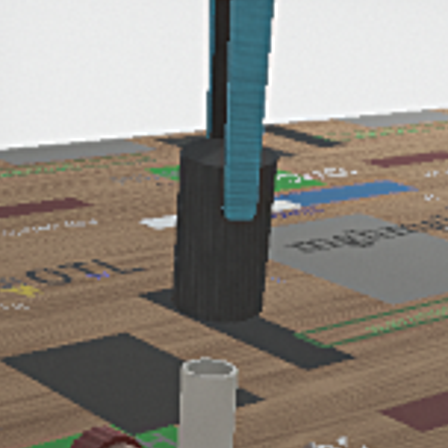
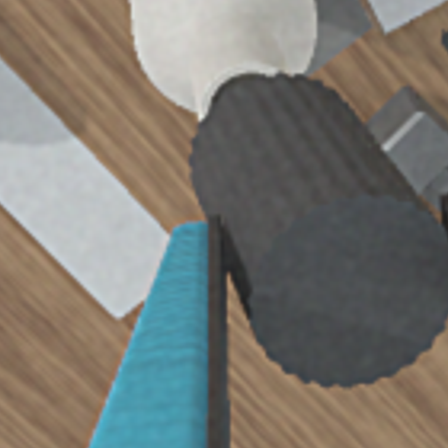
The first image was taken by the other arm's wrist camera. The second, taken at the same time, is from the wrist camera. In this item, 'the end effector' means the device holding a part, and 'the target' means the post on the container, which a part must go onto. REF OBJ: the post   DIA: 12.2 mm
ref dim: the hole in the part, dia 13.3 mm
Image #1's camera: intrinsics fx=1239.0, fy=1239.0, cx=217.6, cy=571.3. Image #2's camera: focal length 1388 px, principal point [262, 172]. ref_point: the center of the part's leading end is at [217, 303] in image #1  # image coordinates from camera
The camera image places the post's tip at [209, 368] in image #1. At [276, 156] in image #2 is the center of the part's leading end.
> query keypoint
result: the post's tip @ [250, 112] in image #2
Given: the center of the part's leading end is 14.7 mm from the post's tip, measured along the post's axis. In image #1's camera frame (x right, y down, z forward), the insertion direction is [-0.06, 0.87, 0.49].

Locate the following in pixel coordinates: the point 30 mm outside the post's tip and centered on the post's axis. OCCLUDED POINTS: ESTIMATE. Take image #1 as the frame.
[217, 229]
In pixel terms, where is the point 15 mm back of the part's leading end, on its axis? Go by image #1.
[222, 234]
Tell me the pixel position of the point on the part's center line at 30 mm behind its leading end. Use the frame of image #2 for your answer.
[351, 287]
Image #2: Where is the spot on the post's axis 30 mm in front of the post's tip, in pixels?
[284, 226]
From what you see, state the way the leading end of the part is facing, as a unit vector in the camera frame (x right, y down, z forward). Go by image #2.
[-0.21, -0.39, 0.89]
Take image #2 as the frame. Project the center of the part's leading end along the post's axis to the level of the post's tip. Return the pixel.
[260, 105]
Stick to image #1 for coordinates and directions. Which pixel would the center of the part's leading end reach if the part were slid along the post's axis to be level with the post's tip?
[213, 370]
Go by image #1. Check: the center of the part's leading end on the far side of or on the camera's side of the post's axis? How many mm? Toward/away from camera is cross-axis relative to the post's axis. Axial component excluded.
camera's side, 1.1 mm
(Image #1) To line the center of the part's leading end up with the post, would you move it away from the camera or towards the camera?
away
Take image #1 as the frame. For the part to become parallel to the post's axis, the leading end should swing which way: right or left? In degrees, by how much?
right, 1 degree
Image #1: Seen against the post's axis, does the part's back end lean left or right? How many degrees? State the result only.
right, 1 degree
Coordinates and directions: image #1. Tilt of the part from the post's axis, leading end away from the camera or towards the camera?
away
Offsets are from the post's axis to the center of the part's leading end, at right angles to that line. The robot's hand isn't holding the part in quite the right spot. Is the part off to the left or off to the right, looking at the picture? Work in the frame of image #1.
It's off to the right.
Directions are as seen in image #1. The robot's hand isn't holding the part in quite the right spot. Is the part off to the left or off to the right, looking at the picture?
It's off to the right.
